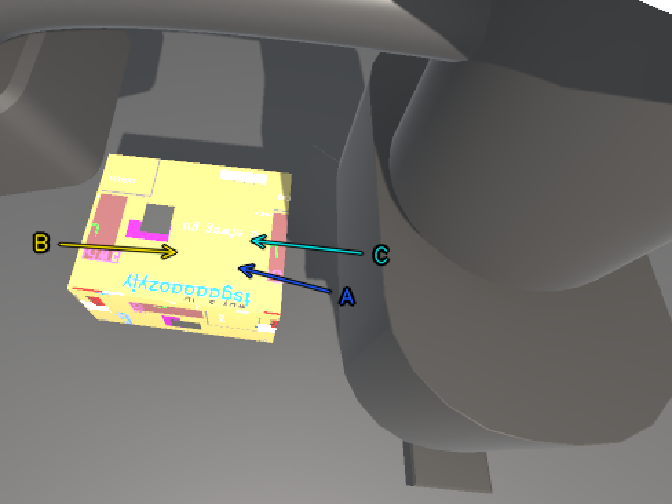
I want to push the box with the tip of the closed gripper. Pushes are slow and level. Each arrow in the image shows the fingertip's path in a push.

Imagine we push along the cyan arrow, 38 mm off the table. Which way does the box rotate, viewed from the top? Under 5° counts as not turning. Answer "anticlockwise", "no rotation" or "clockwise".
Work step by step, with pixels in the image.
The push goes from (361, 253) to (253, 240).
In the image, it goes mostly left.
The center of mass is at (191, 248). Projected to the push's height, it's at (188, 233).
The push's line passes through the center of mass.
Pushing left, through the center of mass, slides it with almost no turn.
Answer: no rotation
